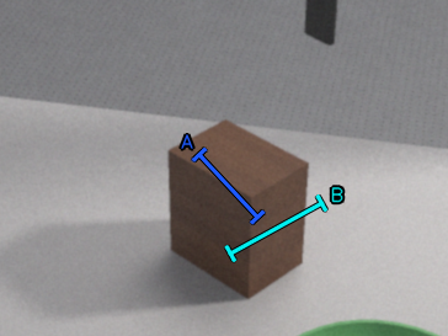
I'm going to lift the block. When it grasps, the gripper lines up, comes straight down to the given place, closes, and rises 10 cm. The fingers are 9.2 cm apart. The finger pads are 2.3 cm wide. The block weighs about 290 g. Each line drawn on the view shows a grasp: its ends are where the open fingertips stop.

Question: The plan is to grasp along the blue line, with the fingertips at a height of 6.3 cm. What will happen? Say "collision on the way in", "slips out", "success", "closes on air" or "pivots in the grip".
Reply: collision on the way in
